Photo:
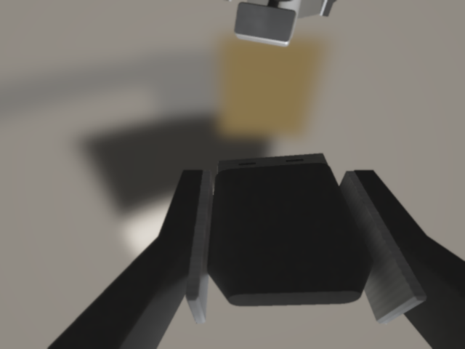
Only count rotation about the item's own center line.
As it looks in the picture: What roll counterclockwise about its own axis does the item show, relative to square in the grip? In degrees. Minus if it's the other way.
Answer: 6
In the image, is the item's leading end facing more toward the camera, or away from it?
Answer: Away
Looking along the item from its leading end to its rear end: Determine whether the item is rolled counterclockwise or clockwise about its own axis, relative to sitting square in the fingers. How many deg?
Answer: Clockwise, 6 deg
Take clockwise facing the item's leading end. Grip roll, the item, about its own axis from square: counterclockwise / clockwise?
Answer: Clockwise
